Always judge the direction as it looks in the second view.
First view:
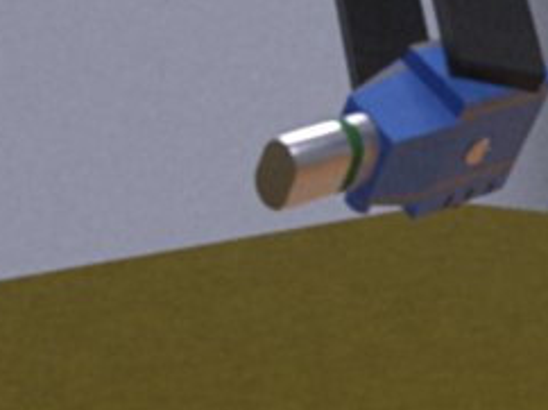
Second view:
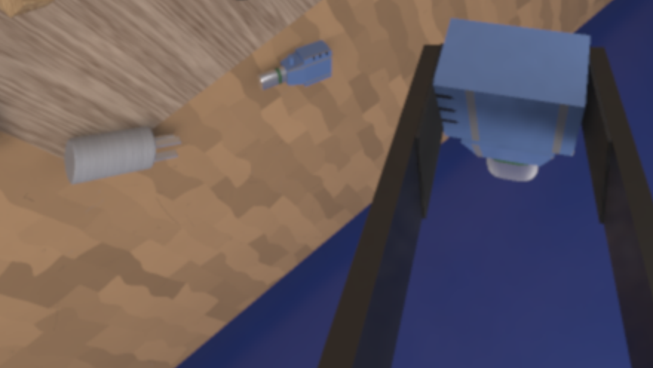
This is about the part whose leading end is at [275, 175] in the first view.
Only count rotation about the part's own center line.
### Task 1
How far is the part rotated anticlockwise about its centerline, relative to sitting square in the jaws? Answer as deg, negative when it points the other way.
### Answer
-8
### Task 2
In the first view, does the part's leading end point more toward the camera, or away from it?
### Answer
toward
